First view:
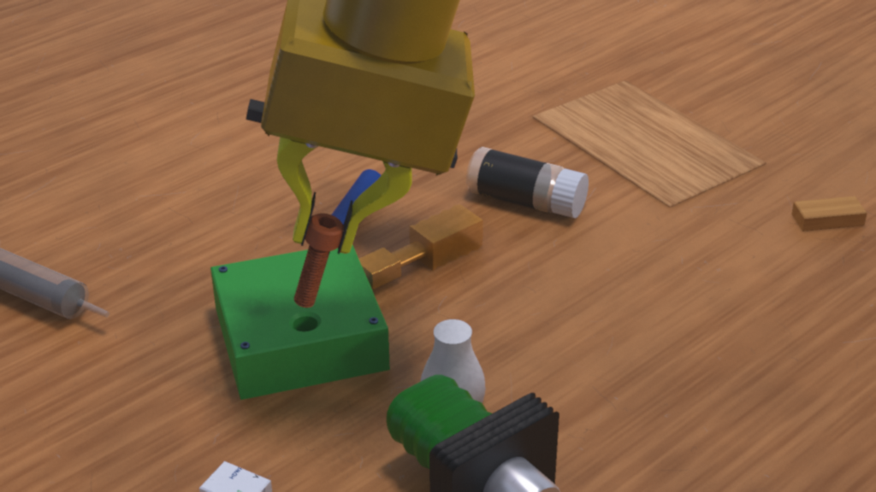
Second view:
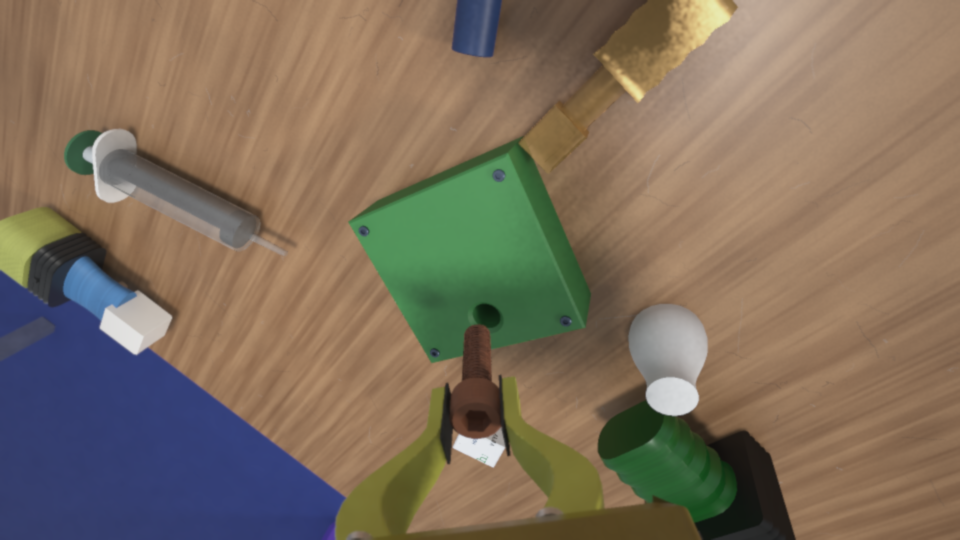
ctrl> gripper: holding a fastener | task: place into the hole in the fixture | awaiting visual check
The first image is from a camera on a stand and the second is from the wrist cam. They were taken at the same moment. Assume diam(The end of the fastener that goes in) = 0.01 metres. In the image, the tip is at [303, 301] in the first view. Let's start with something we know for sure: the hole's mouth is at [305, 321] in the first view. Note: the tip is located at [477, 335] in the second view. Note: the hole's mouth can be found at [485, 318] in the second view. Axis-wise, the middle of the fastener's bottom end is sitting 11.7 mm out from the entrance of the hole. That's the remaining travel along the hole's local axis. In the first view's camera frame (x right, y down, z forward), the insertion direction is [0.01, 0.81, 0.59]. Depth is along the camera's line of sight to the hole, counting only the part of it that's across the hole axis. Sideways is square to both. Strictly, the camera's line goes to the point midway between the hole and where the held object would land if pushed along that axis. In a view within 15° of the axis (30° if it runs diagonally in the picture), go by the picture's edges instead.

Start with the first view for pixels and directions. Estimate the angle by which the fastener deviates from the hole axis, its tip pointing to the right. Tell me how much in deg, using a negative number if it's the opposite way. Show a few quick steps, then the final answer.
Tip at [303, 301]
30 mm back along its center line: [319, 249]
If it were straight, that would be at [299, 247]
The difference has a component of 19.6 px to the right
At about 2.29 px/mm, that's 19.6 / 2.29 = 8.6 mm
Its rear end leans asin(8.6 / 30) = 17° that way, so its tip points to the left
Answer: -17
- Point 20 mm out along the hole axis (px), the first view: [302, 286]
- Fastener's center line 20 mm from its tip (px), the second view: [476, 368]
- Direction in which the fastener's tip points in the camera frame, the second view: [0.00, -0.42, 0.91]
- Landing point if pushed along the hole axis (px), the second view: [485, 317]
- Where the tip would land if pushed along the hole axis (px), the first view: [305, 321]
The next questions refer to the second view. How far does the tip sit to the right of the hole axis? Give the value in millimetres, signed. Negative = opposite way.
+0.1
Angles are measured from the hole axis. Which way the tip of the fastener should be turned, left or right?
It should be turned to the right.
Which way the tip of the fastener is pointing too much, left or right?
It points too much to the left.
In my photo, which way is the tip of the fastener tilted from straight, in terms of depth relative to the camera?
Away from the camera
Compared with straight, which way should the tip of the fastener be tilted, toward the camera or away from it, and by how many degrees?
Toward the camera, 9°
